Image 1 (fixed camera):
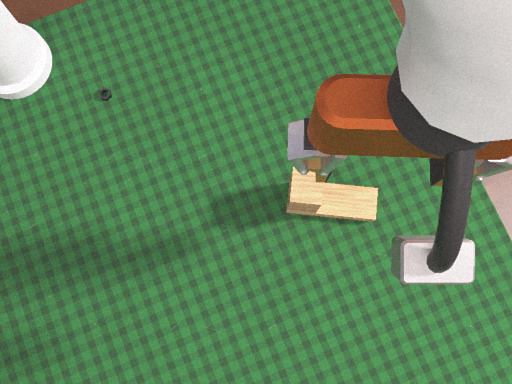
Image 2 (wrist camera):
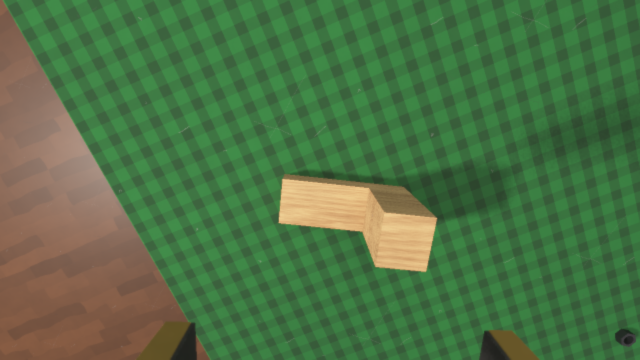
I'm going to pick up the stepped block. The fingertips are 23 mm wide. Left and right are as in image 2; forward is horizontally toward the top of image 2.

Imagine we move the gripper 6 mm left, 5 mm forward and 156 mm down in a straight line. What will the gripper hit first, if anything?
The stepped block
